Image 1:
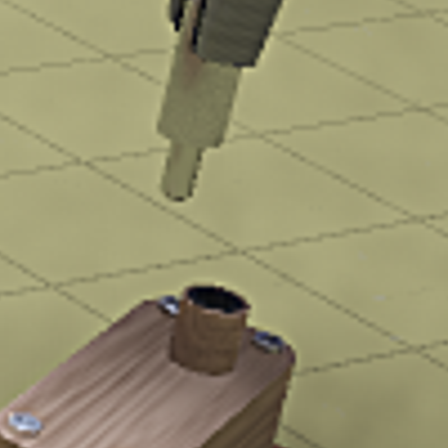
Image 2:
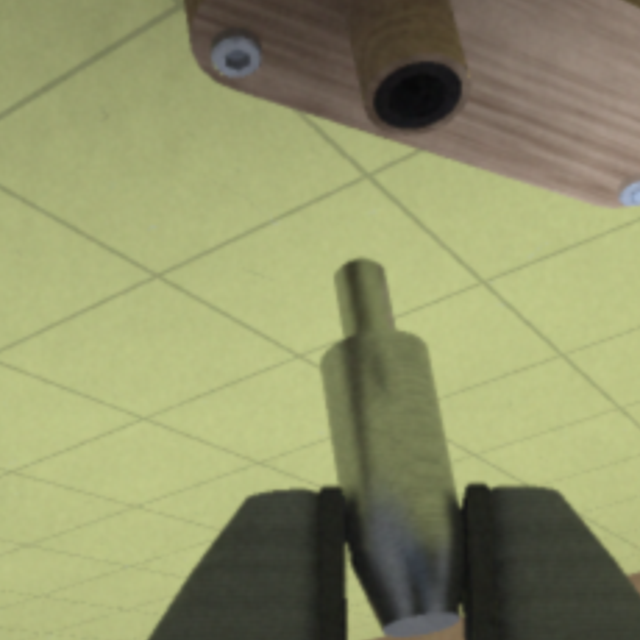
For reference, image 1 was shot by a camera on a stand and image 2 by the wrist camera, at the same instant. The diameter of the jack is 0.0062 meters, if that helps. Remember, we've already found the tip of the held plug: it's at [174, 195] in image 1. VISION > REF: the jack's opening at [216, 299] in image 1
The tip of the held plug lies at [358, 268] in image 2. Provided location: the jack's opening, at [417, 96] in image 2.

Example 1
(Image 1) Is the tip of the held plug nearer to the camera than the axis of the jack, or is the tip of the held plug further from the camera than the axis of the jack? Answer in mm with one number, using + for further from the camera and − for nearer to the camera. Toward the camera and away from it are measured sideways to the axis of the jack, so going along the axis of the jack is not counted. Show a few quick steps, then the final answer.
Image 1: tip at [174, 195], jack at [216, 299]
Image 2: tip at [358, 268], jack at [417, 96]
Let g be the gap along the axis, d the offset away from image 1's camera, and s the offset to the right in image 1
s ≈ -10.7 mm
In image 1 it looks 14.8 mm out along the axis: 0.92 g + 0.4 d = 14.8
In image 2 it looks -10.2 mm across the axis (right is positive): -0.89 d + 0.46 s = -10.2
Solving: g = 13.5 mm, d = 5.9 mm
Final answer: 5.9
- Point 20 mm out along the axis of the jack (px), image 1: [244, 189]
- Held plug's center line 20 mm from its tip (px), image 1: [202, 83]
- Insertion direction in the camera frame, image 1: [-0.17, 0.90, 0.40]
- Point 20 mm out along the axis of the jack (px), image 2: [456, 260]
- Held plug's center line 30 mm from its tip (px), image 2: [404, 532]
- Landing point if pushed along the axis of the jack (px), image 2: [337, 164]
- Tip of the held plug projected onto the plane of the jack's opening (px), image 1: [156, 269]
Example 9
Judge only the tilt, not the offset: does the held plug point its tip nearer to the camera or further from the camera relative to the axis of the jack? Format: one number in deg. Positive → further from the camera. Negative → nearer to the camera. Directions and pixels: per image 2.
1
